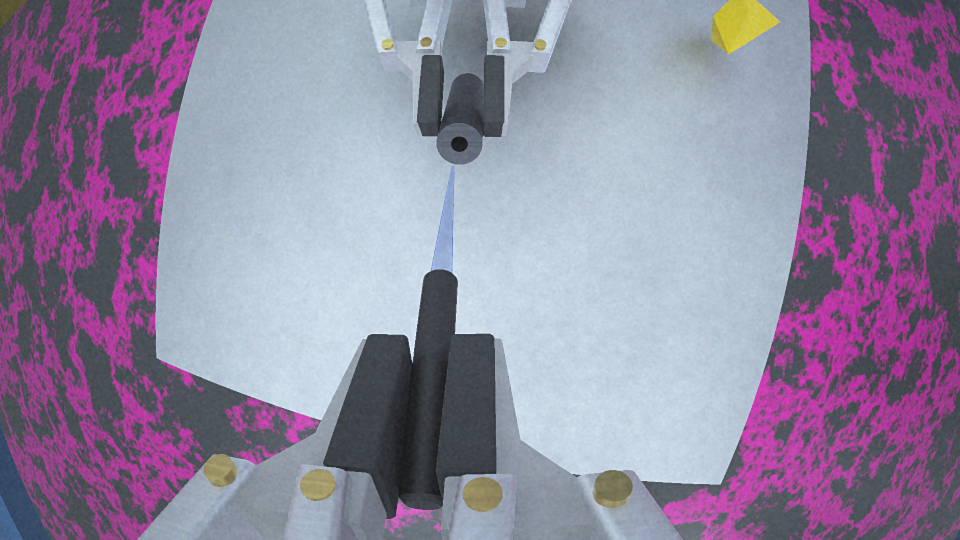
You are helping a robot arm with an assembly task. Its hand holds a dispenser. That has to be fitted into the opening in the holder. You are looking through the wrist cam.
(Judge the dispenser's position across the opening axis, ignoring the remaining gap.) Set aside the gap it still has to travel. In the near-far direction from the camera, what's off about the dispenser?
It's too near the camera.
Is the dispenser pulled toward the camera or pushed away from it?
pulled
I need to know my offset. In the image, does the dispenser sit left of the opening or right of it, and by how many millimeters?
Left of it, 1 mm
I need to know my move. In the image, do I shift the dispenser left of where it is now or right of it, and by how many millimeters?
Right of it, 1 mm
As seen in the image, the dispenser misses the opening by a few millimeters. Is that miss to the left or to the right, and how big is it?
To the left, 1 mm
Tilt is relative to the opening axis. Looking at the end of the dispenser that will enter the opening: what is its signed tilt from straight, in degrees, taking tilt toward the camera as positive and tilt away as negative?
3°
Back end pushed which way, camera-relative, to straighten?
Toward the camera.
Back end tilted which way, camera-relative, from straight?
Away from the camera.
